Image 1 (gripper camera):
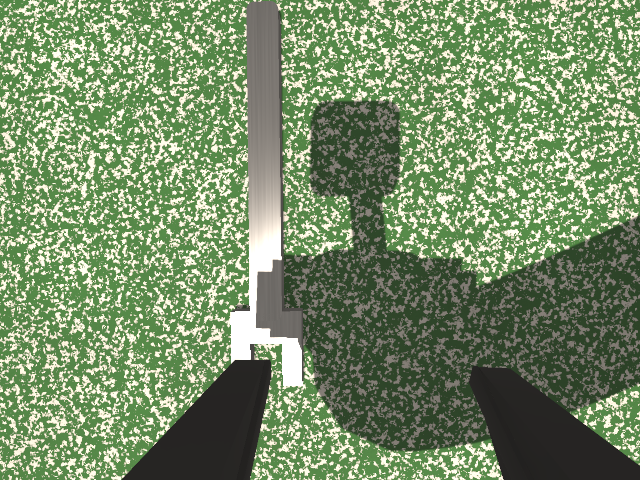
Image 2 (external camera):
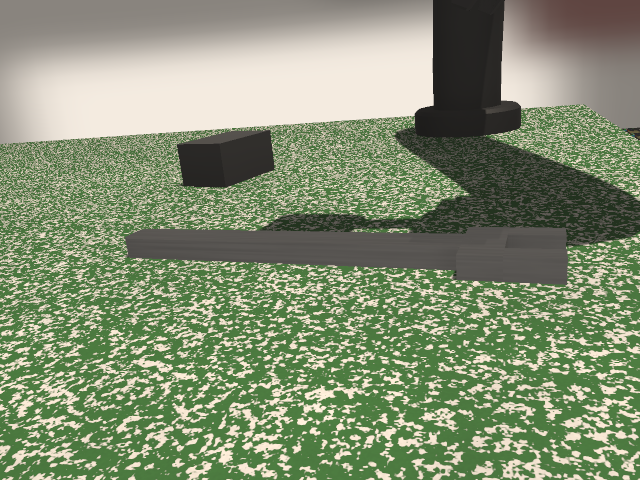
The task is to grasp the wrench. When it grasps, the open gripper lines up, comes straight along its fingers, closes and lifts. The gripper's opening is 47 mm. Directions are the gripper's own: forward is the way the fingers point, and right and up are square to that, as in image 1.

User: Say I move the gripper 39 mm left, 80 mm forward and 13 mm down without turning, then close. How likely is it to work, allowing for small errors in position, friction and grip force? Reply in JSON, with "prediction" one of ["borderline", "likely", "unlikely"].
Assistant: {"prediction": "likely"}
